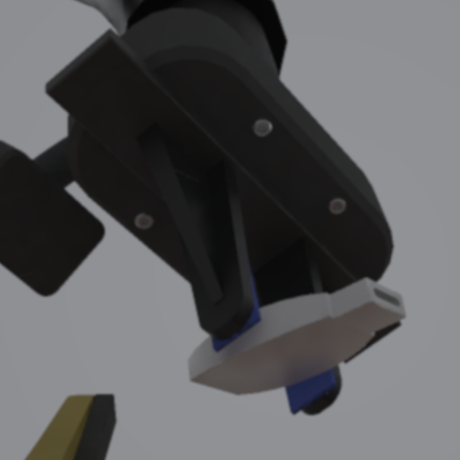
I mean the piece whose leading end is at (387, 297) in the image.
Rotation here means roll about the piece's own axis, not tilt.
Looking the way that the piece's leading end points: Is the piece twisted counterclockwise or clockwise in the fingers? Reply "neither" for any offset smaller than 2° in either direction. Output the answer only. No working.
Clockwise

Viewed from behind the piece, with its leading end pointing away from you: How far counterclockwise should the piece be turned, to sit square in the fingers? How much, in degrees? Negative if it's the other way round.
+20

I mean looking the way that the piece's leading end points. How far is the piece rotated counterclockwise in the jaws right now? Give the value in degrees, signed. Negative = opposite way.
-20

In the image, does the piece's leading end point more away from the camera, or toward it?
Toward

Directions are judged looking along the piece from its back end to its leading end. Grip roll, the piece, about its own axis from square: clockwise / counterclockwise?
Clockwise
